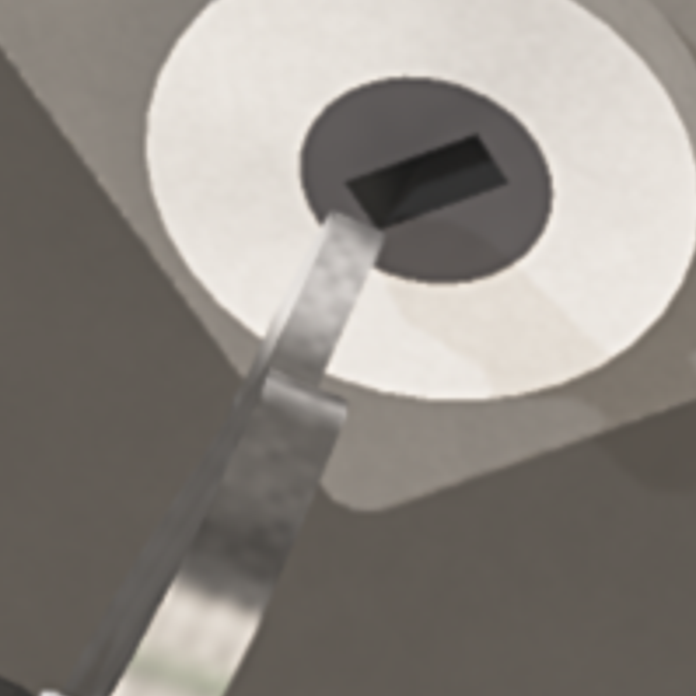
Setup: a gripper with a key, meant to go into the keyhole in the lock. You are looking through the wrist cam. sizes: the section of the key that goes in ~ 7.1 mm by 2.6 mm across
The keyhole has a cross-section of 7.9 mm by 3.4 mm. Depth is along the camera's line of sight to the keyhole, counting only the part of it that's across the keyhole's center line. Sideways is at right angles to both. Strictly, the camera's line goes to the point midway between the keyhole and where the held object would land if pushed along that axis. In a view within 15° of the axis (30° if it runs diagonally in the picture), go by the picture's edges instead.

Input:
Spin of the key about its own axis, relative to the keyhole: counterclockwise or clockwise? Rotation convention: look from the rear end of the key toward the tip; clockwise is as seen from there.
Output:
Counterclockwise
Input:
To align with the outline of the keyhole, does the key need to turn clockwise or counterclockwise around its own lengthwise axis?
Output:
Clockwise
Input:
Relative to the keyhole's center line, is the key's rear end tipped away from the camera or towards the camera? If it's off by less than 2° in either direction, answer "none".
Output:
Away
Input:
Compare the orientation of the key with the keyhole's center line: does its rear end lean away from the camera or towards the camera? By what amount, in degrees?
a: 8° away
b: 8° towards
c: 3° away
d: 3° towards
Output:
c
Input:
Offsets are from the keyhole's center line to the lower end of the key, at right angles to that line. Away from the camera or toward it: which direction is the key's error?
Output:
Away from the camera.
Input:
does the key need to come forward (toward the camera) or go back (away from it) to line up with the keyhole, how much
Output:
forward, 3 mm
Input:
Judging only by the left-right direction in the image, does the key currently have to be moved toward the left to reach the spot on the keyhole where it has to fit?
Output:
No
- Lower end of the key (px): (347, 234)
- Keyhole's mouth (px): (427, 182)
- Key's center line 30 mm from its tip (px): (157, 648)
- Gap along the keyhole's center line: 3 mm
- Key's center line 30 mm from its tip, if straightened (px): (114, 603)
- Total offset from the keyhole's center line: 4 mm
